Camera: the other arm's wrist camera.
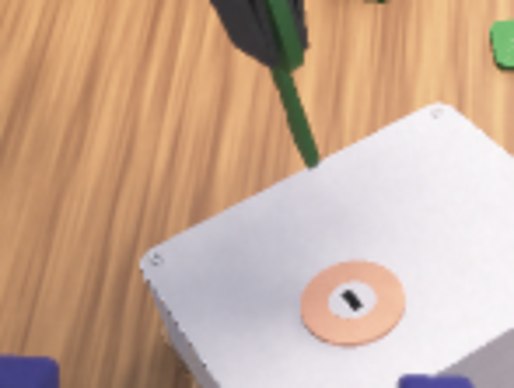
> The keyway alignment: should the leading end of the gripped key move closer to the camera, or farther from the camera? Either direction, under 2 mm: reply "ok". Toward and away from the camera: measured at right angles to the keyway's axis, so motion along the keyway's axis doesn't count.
Closer

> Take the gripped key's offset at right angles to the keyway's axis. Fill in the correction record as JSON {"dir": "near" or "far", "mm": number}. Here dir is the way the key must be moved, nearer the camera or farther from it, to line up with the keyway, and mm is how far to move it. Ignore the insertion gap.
{"dir": "near", "mm": 6.7}

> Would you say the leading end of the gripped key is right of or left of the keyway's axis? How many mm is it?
3.0 mm left

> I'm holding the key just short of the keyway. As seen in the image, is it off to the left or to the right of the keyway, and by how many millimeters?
To the left, 3.0 mm

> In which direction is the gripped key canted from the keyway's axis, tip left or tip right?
Right

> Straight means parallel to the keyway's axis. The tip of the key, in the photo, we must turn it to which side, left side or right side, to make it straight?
left

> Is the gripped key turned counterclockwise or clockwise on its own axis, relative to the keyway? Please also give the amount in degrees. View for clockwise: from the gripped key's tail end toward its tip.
Hard to tell from this view: probably between 7 deg clockwise and 36 deg counterclockwise. A closer look or another angle would help.

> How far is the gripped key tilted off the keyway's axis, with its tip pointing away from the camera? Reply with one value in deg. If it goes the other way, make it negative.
-2
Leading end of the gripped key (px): x=312, y=165
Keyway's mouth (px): x=352, y=300
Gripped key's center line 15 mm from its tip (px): x=295, y=115
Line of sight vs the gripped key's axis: 51 deg
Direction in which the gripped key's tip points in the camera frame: [0.23, 0.65, 0.72]
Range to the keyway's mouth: 25.5 cm
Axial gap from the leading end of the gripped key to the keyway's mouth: 42.4 mm
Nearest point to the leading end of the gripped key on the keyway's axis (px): x=328, y=182
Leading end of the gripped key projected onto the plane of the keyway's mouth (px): x=337, y=283
